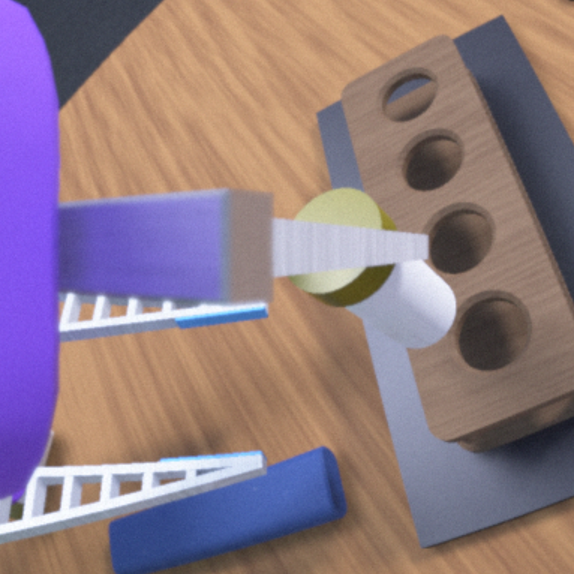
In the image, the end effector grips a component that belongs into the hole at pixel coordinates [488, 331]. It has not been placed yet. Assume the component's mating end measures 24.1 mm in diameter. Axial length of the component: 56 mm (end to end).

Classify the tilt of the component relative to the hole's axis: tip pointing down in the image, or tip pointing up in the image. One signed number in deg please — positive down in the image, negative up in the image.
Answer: 0.0
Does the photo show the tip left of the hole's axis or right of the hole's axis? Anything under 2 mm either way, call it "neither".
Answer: left
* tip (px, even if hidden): [421, 313]
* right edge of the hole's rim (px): [526, 326]
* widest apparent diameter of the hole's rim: 78 px
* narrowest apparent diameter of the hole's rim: 69 px
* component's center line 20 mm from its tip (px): [393, 290]
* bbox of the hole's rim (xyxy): [452, 295, 526, 369]
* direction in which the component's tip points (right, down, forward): [0.40, 0.42, 0.82]
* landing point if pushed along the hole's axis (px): [447, 333]
